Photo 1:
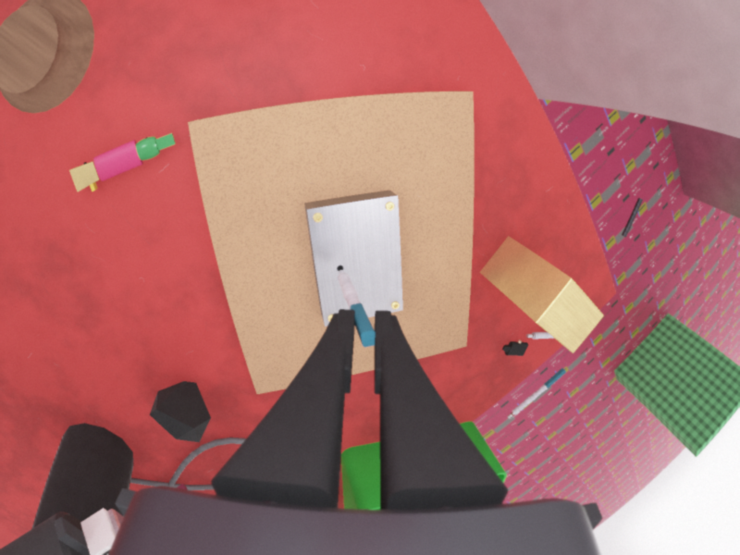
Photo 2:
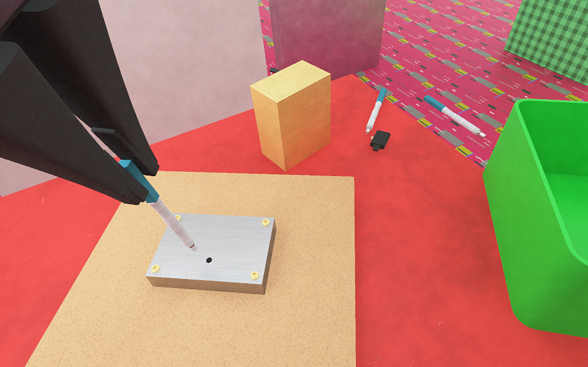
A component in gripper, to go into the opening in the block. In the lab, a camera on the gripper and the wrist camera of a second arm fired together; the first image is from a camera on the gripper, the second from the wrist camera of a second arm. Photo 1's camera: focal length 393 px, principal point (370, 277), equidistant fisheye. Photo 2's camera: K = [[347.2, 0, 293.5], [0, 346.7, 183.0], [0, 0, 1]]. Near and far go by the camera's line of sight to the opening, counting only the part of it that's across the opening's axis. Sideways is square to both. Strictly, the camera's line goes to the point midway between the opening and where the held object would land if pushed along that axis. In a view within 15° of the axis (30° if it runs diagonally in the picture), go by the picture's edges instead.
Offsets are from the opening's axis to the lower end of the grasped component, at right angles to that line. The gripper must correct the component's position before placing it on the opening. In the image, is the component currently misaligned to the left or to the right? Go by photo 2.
To the left
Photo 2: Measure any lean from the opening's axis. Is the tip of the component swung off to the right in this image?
Yes.
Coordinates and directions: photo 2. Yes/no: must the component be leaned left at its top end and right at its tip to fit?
no
